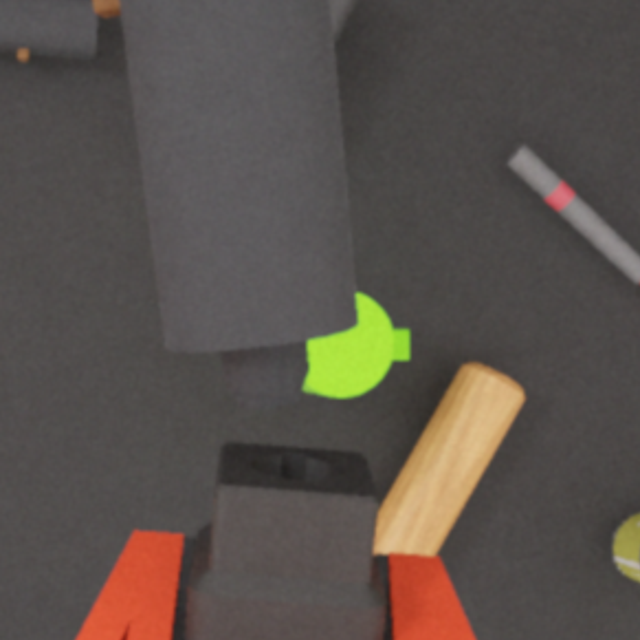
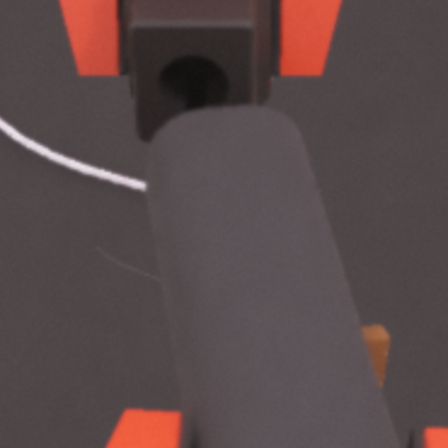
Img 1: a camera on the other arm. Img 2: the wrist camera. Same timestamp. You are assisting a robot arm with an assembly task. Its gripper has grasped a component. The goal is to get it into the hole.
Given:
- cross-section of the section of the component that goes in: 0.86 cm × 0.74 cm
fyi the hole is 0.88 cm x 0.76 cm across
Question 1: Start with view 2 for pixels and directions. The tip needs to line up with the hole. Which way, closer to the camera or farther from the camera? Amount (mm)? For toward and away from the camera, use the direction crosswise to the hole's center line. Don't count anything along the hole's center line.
2.5 mm closer
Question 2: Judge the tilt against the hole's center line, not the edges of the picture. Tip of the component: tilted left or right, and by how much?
Left by 11°
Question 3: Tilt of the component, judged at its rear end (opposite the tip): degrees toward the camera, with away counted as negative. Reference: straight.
2°
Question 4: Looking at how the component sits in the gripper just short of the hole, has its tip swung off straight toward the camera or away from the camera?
Its tip has swung 2° away from the camera.
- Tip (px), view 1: (270, 402)
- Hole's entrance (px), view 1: (295, 467)
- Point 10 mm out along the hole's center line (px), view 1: (306, 349)
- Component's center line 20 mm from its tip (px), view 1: (243, 161)
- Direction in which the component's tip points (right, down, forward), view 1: [0.13, 0.95, 0.28]
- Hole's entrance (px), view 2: (193, 85)
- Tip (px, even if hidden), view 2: (215, 134)
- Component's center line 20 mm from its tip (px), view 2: (245, 258)
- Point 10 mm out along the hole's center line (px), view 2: (186, 143)
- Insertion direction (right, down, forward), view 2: [0.10, -0.72, 0.69]
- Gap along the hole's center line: 4.8 mm
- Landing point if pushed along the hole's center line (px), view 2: (217, 107)
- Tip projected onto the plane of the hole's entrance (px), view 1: (265, 457)
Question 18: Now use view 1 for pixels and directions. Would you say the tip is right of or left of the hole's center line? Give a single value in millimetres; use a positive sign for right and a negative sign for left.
-2.7
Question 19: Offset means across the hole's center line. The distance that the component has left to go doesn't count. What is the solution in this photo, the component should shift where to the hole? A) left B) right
B
